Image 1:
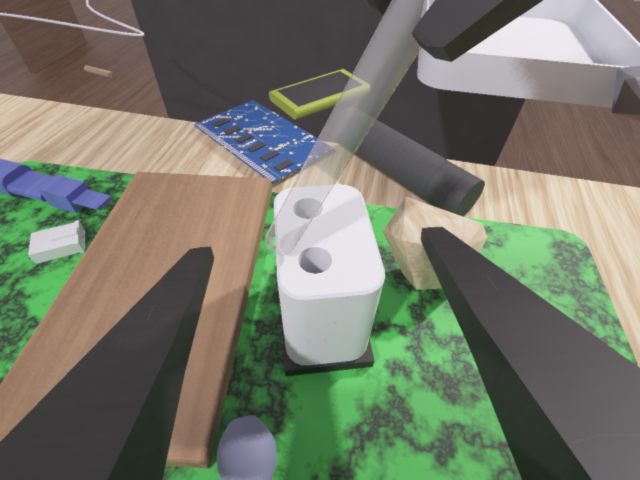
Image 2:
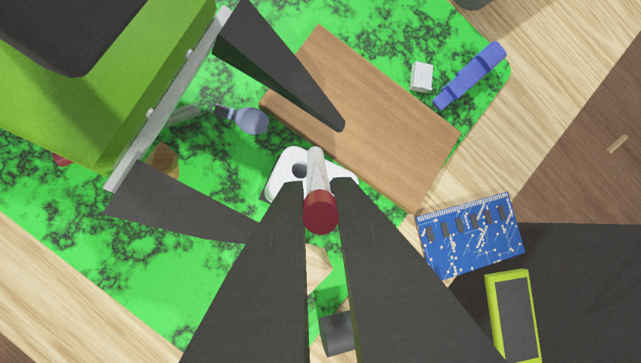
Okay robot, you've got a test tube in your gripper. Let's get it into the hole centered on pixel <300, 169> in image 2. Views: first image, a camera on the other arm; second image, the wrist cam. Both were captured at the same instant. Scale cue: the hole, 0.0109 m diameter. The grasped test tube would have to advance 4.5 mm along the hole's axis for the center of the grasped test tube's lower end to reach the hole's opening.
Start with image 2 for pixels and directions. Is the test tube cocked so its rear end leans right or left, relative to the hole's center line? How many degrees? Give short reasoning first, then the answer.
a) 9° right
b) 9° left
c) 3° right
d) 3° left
Tip at (315, 154)
50 mm back along its center line: (317, 179)
If it were straight, that would be at (338, 132)
The difference has a component of 18.1 px left
At about 2.23 px/mm, that's 18.1 / 2.23 = 8.1 mm
Its rear end leans asin(8.1 / 50) = 9° that way, so its tip points right
Answer: b
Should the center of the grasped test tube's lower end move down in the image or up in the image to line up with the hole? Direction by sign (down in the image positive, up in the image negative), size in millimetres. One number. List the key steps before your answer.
Tip at (315, 154), hole at (300, 169)
Gap along the axis ≈ 4.5 mm
Pushed straight in, it lands at (313, 155)
Its miss has a component of 14.6 px up in the image
Scale that way ≈ 1.67 px/mm
Offset = 14.6 / 1.67 = 8.7 mm
Answer: 8.7
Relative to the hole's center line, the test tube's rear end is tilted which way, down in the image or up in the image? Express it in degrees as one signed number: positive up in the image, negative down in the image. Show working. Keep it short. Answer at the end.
Tip at (315, 154)
50 mm back along its center line: (317, 179)
If it were straight, that would be at (338, 132)
The difference has a component of 45.1 px down in the image
At about 2.26 px/mm, that's 45.1 / 2.26 = 20.0 mm
Its rear end leans asin(20.0 / 50) = 24° that way, so its tip points up in the image
Answer: -24
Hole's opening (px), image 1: (315, 259)
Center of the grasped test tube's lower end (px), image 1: (278, 244)
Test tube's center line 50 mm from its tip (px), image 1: (360, 104)
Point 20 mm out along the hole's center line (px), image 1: (315, 214)
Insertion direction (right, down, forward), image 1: [-0.02, 0.66, 0.75]
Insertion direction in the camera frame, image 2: [-0.21, 0.11, 0.97]
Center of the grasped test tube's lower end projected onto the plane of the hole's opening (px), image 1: (279, 253)
